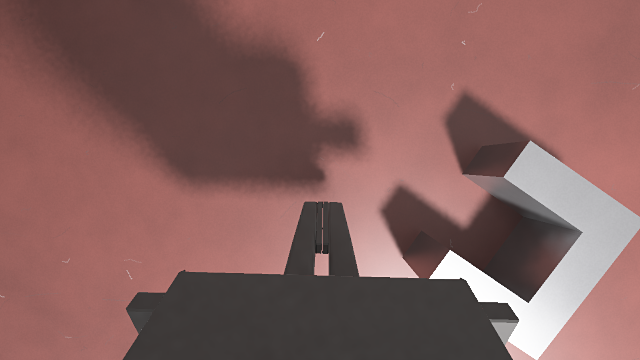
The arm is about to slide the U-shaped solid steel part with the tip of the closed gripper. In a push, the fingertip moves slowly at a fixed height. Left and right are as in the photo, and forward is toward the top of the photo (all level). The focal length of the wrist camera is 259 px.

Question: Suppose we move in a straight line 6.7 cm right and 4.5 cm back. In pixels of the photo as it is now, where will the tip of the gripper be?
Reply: (459, 296)

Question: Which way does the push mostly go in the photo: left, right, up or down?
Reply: right

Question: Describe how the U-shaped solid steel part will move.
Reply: It slides, and turns counterclockwise by about 30° (seen from above).
